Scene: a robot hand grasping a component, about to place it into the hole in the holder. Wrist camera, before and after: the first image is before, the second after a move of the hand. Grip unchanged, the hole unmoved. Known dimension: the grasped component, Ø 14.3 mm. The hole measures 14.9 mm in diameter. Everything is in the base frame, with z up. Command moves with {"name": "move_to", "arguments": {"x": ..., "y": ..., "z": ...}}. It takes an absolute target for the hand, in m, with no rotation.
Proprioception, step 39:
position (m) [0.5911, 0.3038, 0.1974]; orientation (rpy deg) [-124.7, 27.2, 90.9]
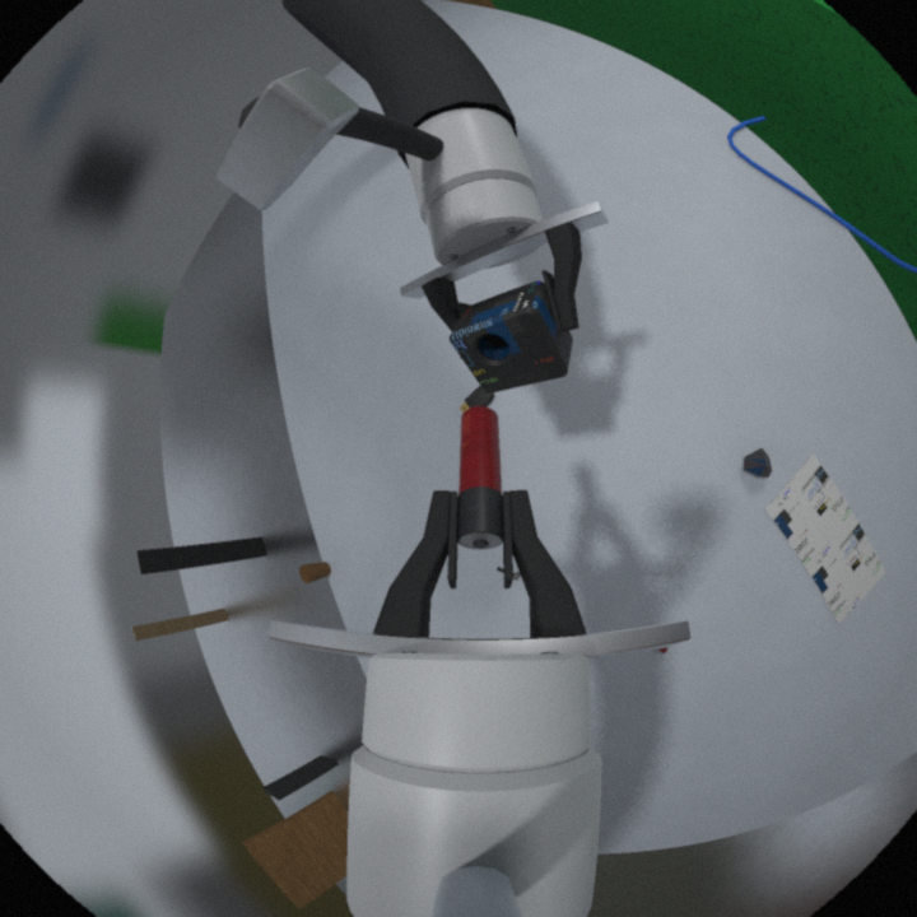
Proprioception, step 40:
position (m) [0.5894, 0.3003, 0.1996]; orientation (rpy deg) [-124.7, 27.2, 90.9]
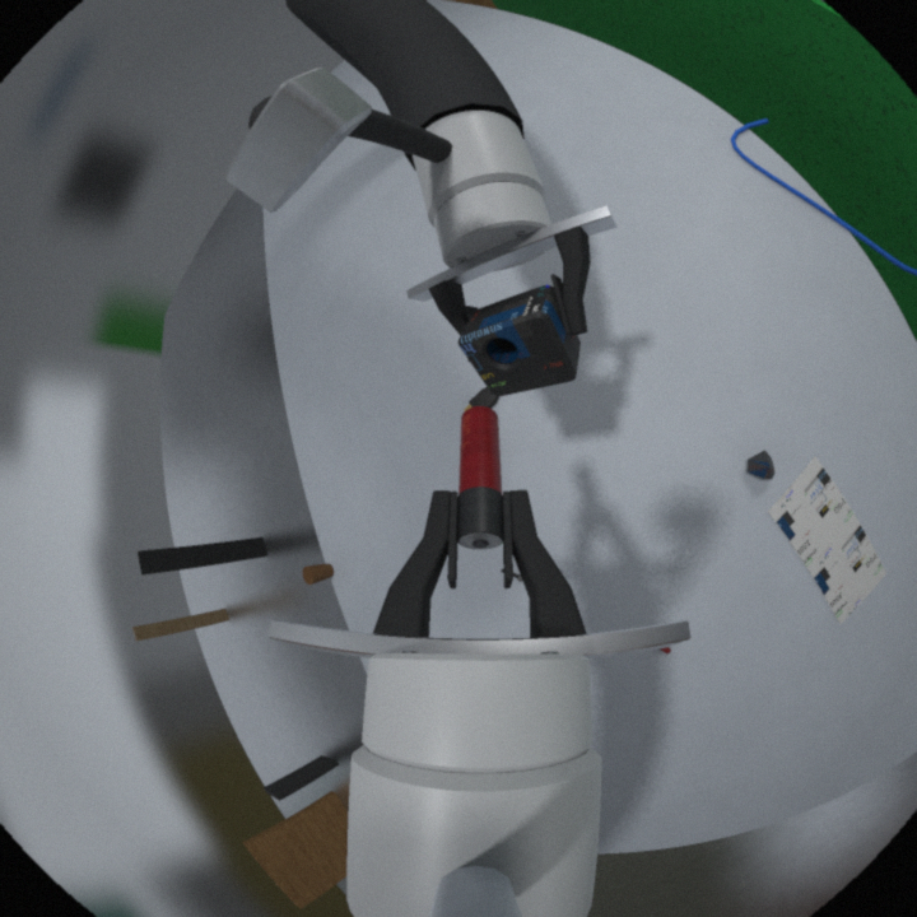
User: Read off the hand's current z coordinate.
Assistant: 0.1996

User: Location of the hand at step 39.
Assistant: [0.5911, 0.3038, 0.1974]
